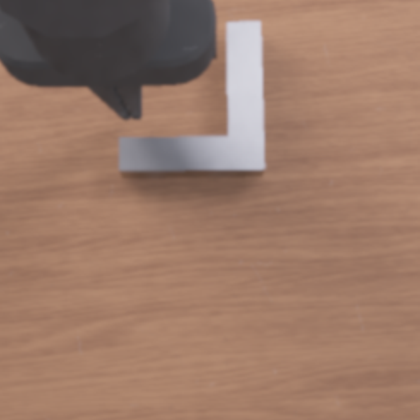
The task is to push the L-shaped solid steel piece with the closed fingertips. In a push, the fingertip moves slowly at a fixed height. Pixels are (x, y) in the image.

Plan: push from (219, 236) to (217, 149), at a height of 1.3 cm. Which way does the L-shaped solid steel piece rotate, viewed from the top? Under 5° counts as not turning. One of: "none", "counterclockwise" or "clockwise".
none
